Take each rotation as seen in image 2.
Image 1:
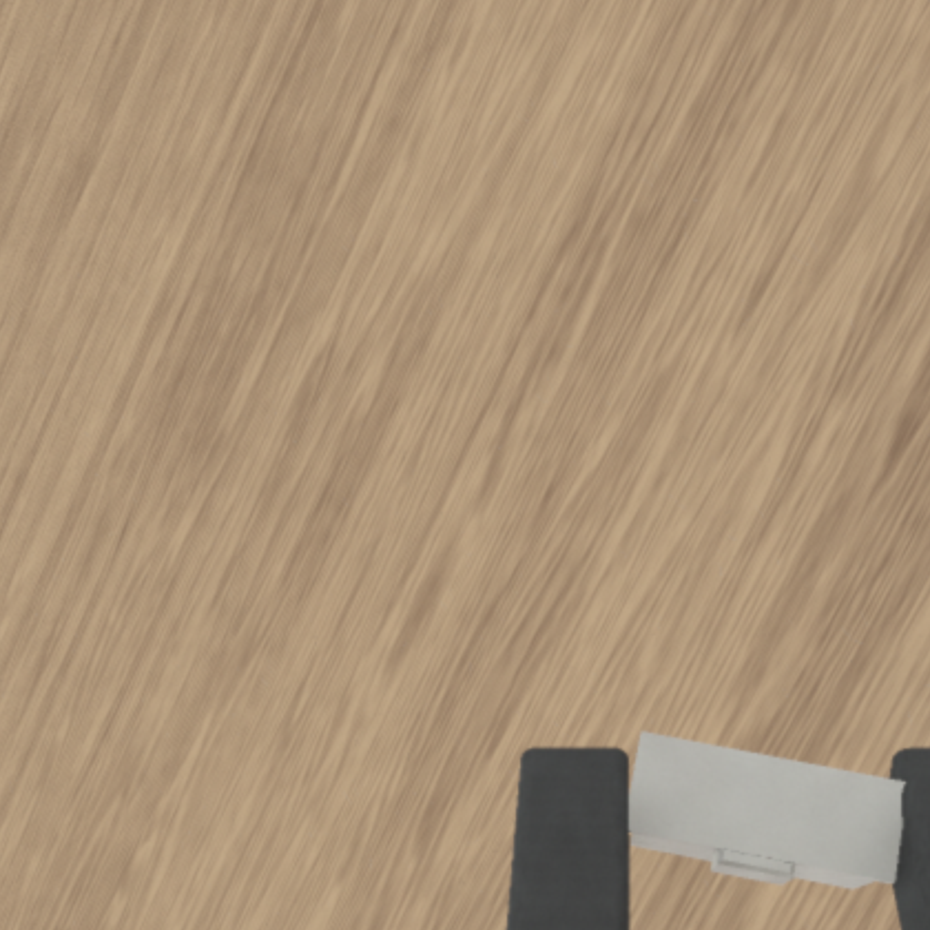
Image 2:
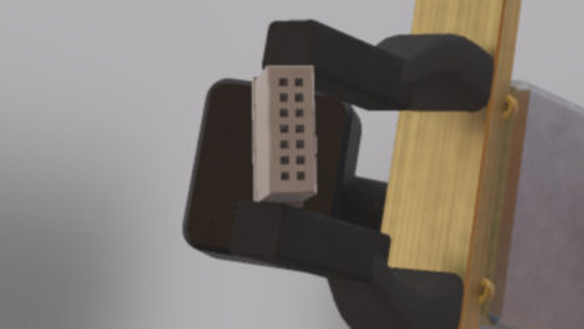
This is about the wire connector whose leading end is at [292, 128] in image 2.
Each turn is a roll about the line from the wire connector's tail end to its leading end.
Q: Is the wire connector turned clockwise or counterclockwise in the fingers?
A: counterclockwise
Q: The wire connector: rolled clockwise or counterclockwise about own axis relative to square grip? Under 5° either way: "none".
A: counterclockwise
